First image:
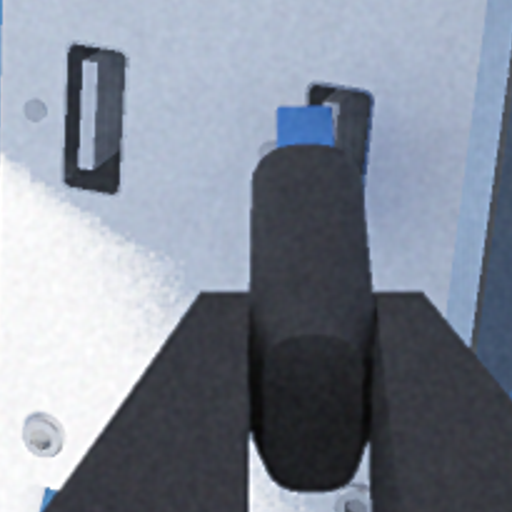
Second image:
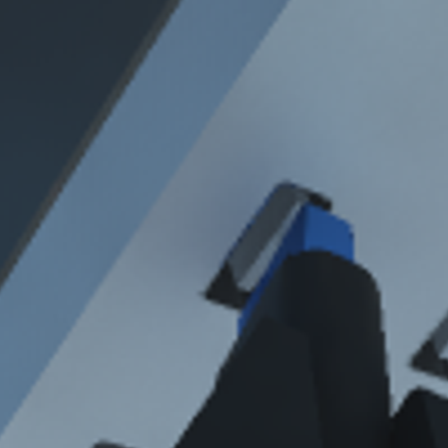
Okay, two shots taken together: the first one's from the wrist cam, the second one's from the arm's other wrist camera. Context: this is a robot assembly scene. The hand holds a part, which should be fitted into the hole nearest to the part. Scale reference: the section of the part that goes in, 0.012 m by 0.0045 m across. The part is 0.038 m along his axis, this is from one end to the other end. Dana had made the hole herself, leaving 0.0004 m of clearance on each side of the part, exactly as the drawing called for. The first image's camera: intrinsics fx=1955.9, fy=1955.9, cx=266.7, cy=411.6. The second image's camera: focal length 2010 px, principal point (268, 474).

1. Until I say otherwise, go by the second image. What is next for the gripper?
Swing the part's back end 8° right and 17° away from the camera, pivoting on its tip. Roll it 4° clockwise, as seen from its back end. Shift the part 2 mm left and 1 mm towards the camera. Then guide it straight in.

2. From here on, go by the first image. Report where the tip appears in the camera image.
(303, 172)

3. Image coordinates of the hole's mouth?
(333, 162)

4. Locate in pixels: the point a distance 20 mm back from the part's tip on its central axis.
(307, 286)

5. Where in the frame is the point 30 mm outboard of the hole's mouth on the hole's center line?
(216, 281)

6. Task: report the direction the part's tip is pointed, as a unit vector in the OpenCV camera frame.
[0.00, -0.52, 0.85]

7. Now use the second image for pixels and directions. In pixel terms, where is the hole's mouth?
(266, 250)

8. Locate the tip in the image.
(294, 272)

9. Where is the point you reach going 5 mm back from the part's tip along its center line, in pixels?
(295, 299)

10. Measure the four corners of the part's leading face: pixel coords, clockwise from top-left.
(303, 199), (353, 223), (285, 341), (237, 319)

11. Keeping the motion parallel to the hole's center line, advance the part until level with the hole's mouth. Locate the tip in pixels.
(287, 253)

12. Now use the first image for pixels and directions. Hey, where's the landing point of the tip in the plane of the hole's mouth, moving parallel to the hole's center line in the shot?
(311, 164)
